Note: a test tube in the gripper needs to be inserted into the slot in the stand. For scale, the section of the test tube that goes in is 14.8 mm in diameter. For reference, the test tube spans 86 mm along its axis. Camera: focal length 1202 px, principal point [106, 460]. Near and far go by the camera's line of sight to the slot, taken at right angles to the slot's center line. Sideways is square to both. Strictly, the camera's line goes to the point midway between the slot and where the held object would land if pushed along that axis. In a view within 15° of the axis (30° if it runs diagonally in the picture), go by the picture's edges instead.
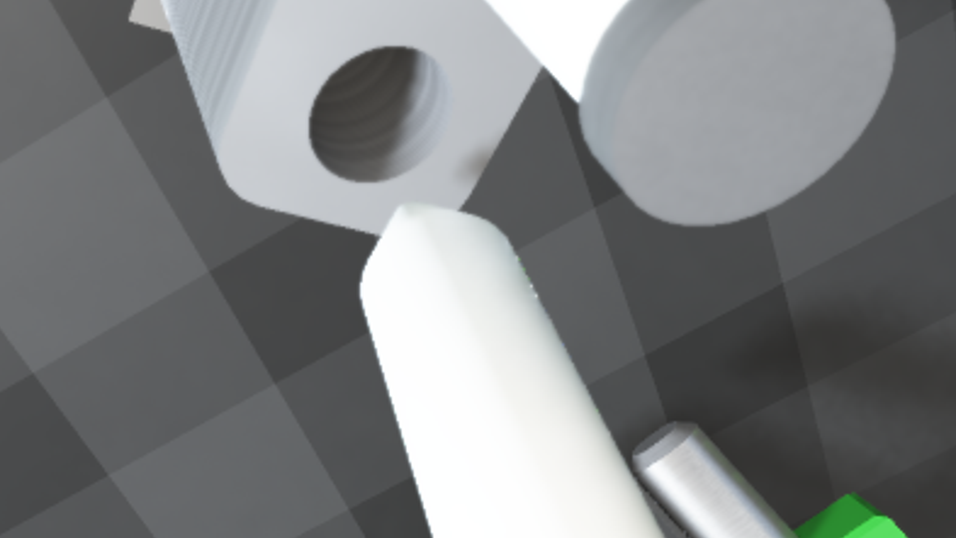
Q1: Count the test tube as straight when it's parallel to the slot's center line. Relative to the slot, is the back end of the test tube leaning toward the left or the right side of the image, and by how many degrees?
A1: Toward the left side, 3 degrees

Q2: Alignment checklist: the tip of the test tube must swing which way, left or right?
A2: left

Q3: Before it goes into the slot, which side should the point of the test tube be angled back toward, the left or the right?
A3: It should be angled back toward the left.

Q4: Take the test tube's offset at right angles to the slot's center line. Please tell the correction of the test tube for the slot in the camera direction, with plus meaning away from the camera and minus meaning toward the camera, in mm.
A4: -7.7 mm

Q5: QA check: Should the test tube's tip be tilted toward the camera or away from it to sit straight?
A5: The tip should be tilted 6° toward the camera.
